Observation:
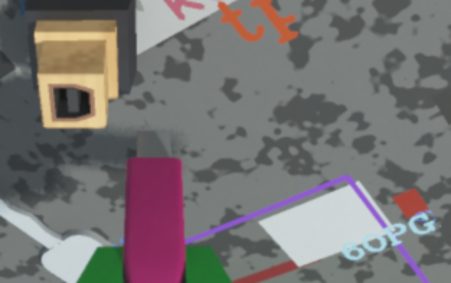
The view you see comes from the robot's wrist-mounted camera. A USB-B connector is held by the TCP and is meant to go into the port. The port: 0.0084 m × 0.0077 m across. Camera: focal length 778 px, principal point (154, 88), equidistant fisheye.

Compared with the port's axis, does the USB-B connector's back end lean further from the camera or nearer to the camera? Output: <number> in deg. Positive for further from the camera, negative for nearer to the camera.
0.0

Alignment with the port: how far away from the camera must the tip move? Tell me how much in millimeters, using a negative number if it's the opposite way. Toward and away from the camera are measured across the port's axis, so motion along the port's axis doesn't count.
-10

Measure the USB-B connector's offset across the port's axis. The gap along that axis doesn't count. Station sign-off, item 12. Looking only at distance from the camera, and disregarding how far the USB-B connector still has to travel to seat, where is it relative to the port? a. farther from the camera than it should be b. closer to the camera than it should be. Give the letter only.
a
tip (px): (154, 143)
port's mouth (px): (72, 102)
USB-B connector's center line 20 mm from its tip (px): (154, 209)
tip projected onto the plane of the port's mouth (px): (154, 142)
